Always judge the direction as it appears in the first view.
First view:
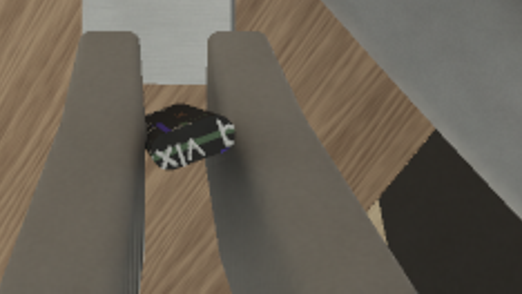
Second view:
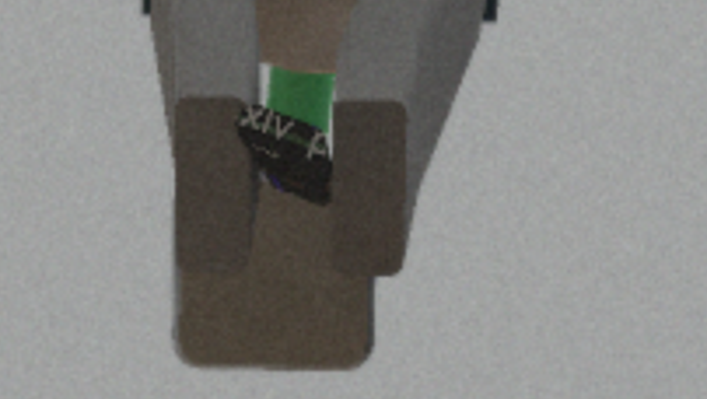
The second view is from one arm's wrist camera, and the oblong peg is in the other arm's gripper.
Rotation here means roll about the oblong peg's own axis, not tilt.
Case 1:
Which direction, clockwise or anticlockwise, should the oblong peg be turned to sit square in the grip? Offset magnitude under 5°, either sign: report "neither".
Clockwise
